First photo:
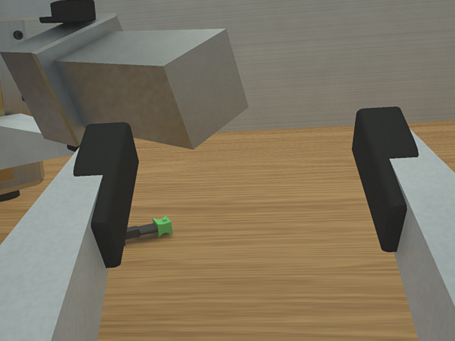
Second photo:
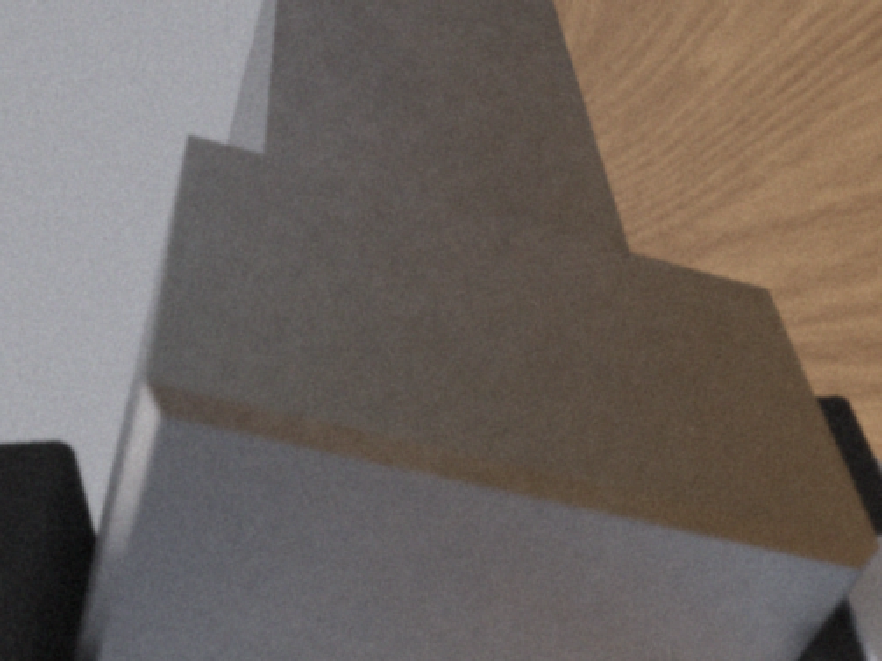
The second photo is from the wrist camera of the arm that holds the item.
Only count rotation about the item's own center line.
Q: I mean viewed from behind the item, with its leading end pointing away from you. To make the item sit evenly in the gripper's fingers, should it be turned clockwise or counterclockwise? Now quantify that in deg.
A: 20 degrees counterclockwise

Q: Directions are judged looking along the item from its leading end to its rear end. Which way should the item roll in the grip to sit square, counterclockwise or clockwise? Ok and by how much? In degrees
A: 20 degrees clockwise

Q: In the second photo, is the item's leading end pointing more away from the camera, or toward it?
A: away
